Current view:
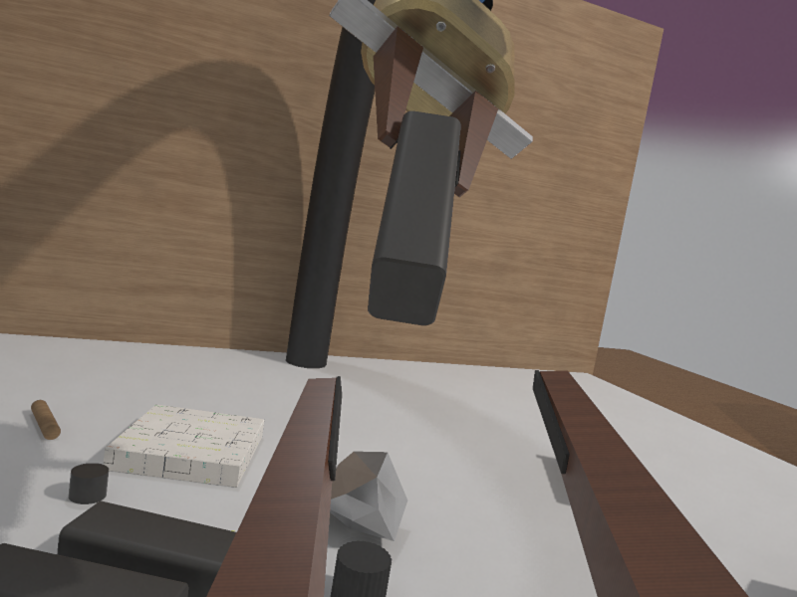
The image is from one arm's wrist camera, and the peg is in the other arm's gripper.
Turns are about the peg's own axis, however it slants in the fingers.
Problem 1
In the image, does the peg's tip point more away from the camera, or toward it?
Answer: toward

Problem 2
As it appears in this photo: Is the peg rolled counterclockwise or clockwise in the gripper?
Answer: counterclockwise
